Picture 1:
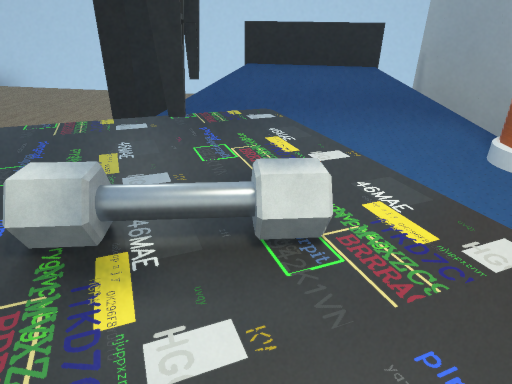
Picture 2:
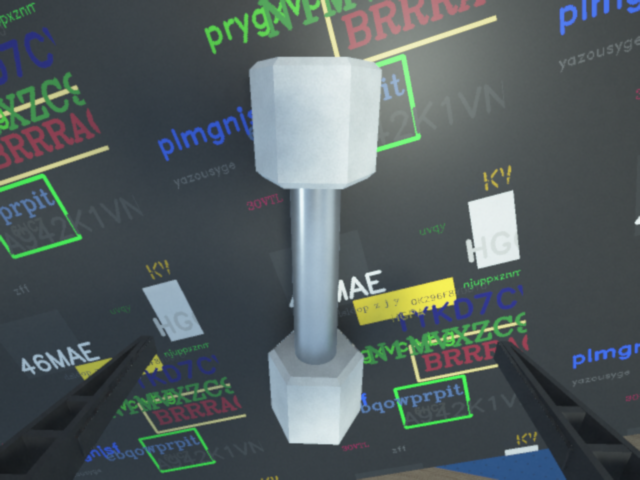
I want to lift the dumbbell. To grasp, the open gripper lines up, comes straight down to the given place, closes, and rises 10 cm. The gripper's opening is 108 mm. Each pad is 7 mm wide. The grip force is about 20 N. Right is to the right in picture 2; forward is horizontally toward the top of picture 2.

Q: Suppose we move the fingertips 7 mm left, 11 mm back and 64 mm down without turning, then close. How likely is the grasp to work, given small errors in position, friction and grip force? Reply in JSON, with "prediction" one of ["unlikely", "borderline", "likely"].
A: {"prediction": "unlikely"}

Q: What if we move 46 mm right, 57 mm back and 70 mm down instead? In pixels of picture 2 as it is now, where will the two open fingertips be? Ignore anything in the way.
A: (311, 346) and (505, 349)

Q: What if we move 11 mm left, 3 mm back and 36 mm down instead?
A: (172, 293) and (429, 296)

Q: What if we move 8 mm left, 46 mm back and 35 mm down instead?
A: (191, 374) and (425, 378)

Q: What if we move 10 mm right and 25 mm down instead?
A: (211, 301) and (492, 305)

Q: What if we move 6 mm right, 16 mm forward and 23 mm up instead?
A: (122, 352) and (573, 360)

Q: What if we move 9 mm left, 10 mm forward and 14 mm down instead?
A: (145, 294) and (457, 297)

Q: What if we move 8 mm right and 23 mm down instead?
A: (204, 304) and (489, 308)

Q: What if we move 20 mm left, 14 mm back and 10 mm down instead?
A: (121, 355) and (420, 361)
